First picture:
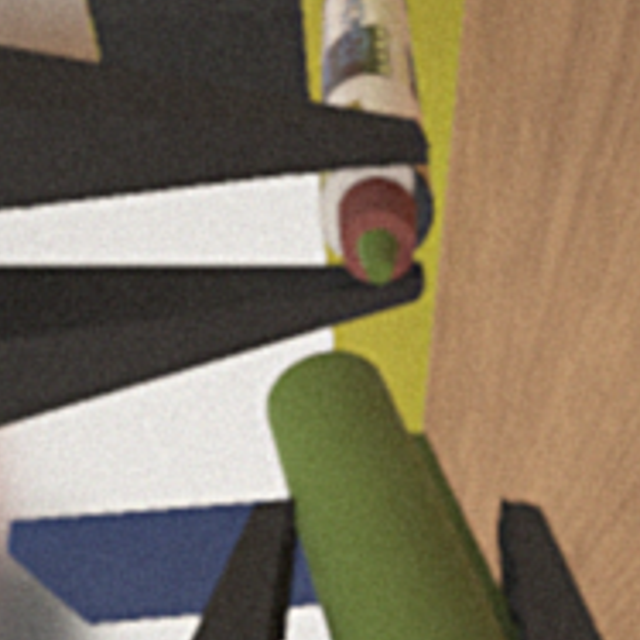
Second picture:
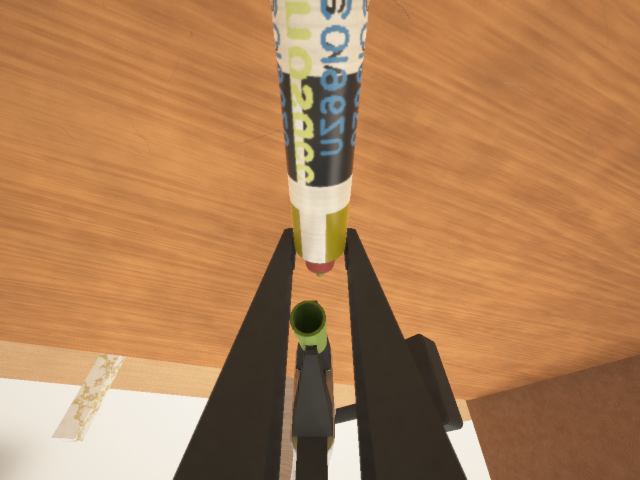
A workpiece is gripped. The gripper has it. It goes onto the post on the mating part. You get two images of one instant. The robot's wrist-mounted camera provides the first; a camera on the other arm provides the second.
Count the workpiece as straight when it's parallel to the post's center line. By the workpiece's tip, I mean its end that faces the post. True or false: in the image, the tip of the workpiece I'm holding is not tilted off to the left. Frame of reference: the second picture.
False
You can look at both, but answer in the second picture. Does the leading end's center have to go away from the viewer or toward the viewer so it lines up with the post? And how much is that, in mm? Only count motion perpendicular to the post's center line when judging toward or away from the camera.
Away, 8.5 mm
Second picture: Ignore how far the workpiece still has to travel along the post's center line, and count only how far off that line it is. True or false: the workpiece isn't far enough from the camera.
True
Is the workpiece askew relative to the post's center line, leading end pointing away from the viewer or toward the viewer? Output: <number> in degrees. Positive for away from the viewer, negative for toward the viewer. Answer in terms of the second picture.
-13
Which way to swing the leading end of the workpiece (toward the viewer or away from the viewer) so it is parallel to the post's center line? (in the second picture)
Away
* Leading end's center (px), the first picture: (326, 402)
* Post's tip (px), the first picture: (379, 271)
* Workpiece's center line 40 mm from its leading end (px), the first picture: (399, 601)
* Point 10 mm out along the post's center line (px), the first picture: (381, 306)
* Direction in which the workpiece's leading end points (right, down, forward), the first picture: [-0.26, -0.69, 0.67]
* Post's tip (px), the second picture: (320, 273)
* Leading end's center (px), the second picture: (307, 317)
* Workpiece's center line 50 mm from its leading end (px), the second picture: (313, 338)
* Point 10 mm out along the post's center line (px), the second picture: (320, 285)
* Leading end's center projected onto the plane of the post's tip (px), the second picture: (305, 288)
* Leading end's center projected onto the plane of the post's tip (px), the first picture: (327, 306)
